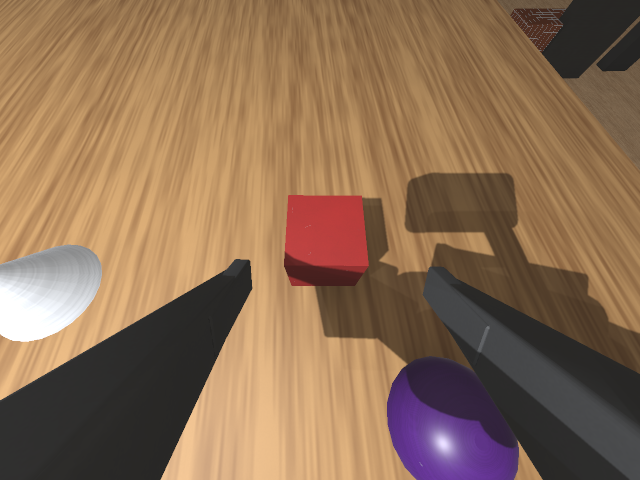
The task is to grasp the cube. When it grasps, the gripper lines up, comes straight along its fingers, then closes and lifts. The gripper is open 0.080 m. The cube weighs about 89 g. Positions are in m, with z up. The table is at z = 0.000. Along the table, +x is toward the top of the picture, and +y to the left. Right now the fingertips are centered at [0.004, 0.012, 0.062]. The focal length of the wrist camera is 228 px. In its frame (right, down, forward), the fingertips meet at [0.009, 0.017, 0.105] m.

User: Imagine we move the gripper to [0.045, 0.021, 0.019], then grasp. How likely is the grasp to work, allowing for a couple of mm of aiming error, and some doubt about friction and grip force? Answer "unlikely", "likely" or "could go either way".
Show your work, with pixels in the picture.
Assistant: Open fingertips: [261, 236] and [374, 240]
Their height above the table: 0.019 m
Way in: clear.
The fingers overlap it by 0.041 m from their tips.
Width at the pads: 0.046 m
Once gripped, the pads press on it head-on.
Weight: about 89 g
Center of mass: [324, 243]
The pads can hold that.
Answer: likely

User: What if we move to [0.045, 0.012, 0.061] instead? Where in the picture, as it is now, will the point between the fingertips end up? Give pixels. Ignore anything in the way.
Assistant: [335, 204]

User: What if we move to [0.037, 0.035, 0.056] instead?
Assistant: [291, 222]

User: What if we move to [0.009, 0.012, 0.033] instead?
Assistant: [333, 283]

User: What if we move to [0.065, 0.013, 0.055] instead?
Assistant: [331, 182]

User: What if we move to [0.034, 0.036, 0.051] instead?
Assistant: [291, 231]

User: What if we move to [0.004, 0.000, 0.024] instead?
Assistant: [350, 294]

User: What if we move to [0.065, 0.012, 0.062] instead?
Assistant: [335, 174]

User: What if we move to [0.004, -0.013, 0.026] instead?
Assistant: [374, 294]
